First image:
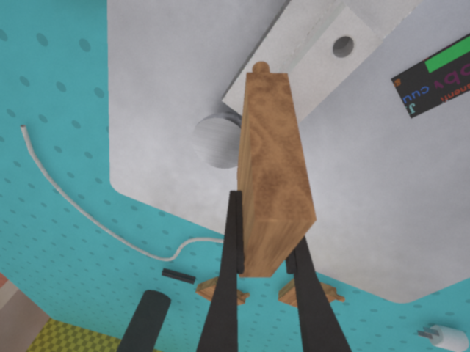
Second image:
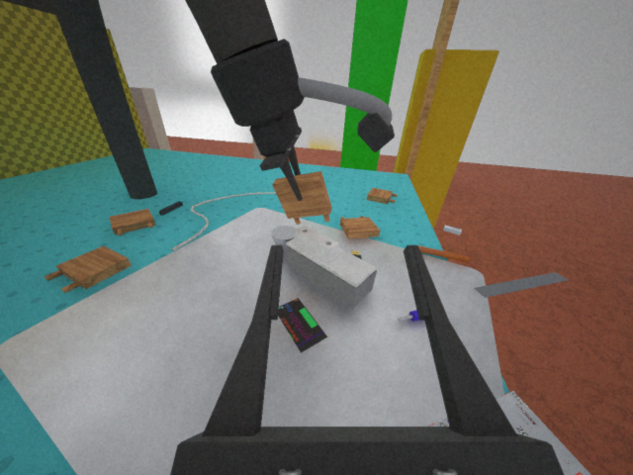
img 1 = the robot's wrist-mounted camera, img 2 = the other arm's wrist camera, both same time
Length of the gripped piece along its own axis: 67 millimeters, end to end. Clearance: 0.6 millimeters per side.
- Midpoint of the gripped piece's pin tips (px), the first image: [254, 110]
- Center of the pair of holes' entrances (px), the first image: [304, 89]
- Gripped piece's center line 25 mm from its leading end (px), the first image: [257, 153]
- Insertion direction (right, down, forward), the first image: [0.22, -0.64, 0.73]
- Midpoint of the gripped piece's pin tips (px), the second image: [312, 222]
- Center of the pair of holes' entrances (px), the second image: [315, 236]
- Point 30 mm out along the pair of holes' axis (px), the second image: [316, 215]
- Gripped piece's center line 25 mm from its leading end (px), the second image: [307, 207]
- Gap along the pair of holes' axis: 9 mm
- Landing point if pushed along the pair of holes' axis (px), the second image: [312, 228]
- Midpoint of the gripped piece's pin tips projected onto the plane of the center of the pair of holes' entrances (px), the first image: [257, 101]
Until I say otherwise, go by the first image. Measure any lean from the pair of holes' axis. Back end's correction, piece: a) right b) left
b
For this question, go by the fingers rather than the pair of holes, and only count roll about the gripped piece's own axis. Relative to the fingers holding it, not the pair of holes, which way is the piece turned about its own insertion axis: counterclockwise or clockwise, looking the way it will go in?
Clockwise
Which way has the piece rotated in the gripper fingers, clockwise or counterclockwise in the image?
Clockwise
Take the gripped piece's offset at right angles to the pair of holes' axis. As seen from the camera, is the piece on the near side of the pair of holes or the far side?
far
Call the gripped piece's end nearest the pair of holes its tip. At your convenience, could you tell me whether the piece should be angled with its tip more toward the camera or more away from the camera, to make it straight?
Away
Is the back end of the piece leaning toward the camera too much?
No
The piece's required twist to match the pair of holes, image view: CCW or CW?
CW
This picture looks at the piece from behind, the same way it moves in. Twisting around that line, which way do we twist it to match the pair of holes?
Clockwise.
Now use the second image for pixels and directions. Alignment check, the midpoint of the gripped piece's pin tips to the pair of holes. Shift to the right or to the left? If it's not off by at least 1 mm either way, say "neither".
Right
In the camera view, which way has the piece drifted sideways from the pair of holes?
To the left
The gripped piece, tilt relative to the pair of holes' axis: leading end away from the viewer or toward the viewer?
Away
